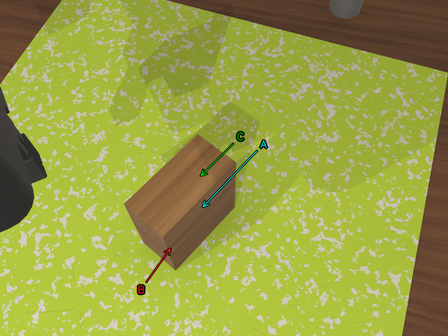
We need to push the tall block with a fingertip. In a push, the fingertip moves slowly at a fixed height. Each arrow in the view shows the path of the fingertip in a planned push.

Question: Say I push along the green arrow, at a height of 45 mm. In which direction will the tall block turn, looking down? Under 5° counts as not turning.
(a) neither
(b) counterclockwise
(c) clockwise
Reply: a
